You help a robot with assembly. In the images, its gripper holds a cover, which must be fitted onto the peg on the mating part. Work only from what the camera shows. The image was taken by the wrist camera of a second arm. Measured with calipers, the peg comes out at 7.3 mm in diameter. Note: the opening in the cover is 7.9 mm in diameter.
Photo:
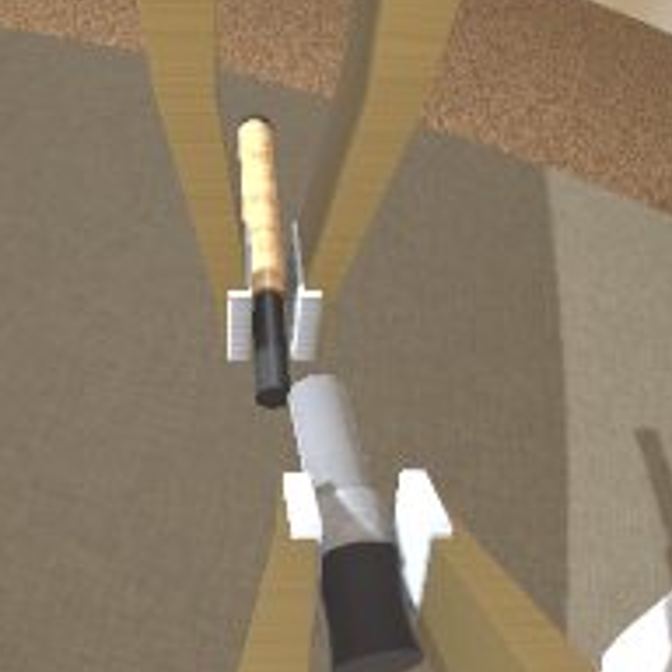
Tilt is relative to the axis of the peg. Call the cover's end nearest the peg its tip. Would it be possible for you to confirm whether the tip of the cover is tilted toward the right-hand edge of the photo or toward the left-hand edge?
It is tilted toward the left-hand edge.
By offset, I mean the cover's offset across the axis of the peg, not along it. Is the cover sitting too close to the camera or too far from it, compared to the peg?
Too close
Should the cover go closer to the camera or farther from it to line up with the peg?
Farther
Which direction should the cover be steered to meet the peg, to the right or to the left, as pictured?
It should be steered to the left.
